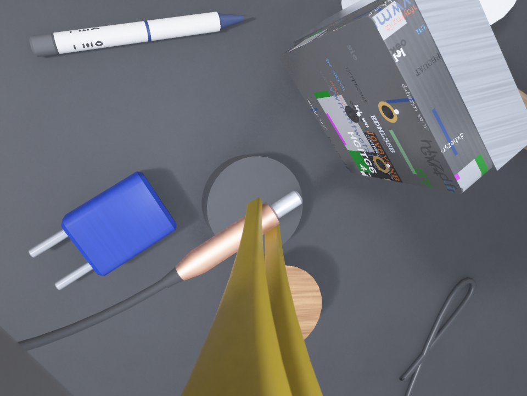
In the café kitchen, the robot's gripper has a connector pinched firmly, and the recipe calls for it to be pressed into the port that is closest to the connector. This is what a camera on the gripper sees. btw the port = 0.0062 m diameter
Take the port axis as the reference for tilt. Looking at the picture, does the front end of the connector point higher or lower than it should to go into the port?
lower

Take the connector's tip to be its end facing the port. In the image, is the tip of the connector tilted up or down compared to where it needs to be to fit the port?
down

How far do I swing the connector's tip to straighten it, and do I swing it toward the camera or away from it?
6°, away from the camera

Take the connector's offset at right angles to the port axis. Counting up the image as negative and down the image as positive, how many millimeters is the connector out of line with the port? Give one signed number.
+3.9 mm

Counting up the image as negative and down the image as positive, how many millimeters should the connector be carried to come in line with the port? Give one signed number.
-3.9 mm

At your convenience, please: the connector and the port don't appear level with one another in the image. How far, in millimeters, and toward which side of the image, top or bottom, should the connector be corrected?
Toward the top, 3.9 mm

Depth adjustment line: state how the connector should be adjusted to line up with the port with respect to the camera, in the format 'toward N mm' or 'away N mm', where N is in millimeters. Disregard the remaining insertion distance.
away 5.4 mm
